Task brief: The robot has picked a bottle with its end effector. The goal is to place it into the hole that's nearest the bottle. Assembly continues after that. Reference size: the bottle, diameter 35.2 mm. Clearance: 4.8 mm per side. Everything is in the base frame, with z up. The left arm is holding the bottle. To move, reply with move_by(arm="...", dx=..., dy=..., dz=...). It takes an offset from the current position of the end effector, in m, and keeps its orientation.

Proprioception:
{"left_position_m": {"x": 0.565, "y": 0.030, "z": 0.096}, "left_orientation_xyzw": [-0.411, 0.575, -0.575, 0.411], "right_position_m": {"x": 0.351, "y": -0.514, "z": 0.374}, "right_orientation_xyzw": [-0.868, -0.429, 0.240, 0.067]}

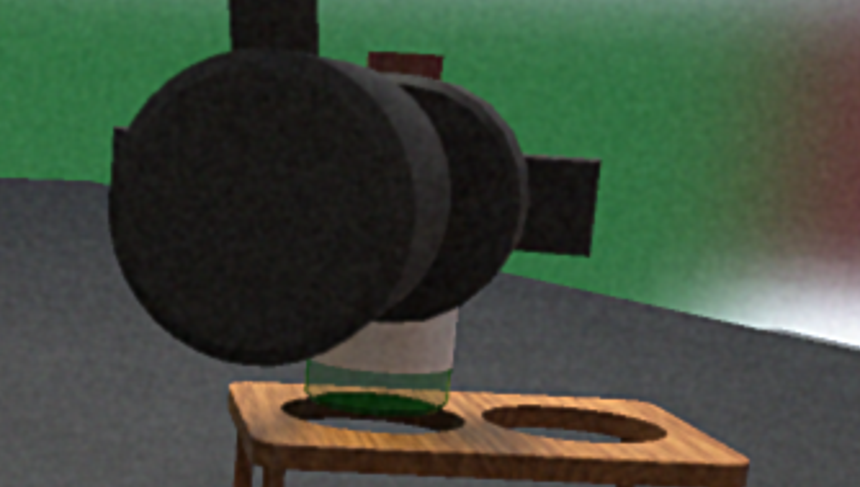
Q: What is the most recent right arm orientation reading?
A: [-0.868, -0.429, 0.240, 0.067]
